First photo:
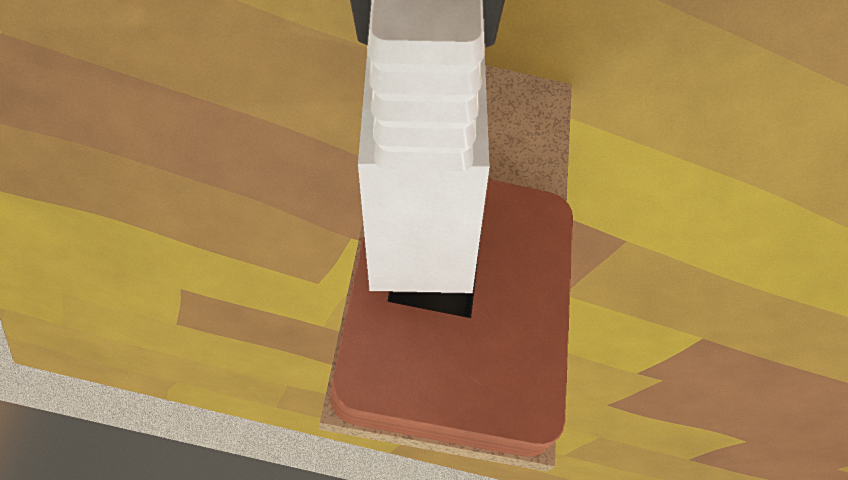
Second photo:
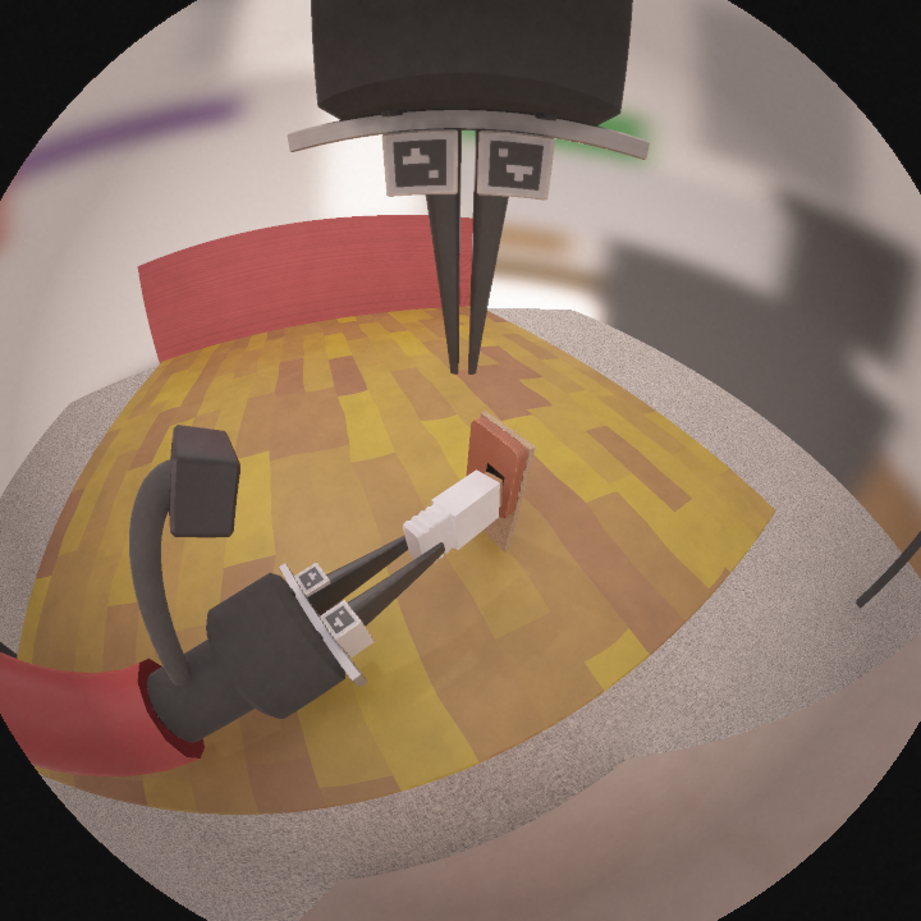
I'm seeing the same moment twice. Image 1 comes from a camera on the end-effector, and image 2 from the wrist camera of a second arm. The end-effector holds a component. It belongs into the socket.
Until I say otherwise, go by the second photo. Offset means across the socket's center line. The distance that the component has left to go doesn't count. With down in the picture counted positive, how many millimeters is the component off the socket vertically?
3.2 mm

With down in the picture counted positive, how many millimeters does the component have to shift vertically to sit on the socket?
-3.2 mm

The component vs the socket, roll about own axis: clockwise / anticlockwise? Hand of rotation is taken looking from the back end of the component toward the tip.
Anticlockwise

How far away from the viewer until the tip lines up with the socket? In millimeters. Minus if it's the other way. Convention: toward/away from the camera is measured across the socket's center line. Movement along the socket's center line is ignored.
2.4

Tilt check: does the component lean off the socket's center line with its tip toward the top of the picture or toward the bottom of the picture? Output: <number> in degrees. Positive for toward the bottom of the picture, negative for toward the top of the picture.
-9

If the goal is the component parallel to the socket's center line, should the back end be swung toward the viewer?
No

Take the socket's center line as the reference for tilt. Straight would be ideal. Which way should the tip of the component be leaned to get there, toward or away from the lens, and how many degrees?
Toward the lens, 4°

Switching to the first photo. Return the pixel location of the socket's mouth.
[437, 254]

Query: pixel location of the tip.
[421, 247]

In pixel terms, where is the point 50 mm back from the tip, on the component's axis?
[425, 88]

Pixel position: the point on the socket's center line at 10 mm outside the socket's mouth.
[445, 232]

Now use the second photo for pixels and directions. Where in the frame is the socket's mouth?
[493, 484]

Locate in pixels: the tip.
[494, 488]

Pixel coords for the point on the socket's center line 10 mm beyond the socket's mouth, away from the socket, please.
[482, 489]

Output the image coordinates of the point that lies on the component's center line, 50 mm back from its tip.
[443, 526]

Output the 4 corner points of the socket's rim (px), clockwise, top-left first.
[487, 463], [504, 477], [498, 505], [483, 490]

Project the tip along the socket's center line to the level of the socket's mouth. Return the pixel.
[496, 487]

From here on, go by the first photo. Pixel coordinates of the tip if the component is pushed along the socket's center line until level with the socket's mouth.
[420, 251]
